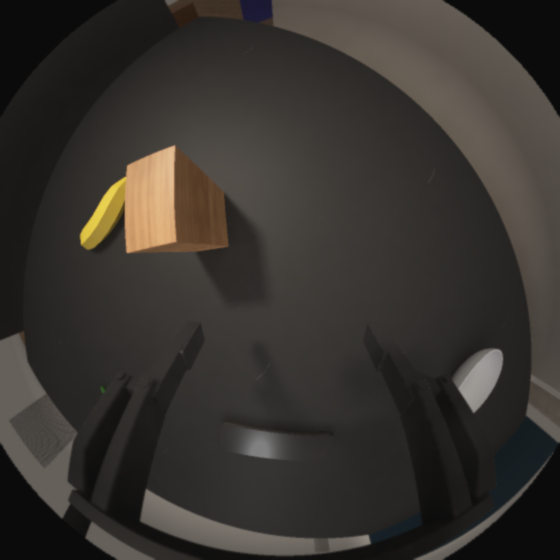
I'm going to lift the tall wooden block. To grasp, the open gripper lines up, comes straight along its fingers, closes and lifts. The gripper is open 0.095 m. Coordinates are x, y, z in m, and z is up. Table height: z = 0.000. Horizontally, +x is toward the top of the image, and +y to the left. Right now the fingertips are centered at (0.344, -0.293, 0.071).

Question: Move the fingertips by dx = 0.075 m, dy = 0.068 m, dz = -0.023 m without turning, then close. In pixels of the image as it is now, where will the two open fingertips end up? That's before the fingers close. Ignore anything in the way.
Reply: (135, 218) and (252, 206)

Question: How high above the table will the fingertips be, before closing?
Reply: 0.048 m

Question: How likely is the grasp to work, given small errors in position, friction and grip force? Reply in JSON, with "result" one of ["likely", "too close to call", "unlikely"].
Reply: {"result": "likely"}

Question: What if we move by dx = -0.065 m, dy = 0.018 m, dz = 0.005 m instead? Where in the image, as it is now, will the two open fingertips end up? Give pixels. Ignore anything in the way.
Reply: (192, 411) and (326, 419)

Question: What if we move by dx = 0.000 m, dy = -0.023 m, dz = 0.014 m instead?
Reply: (235, 344) and (408, 337)
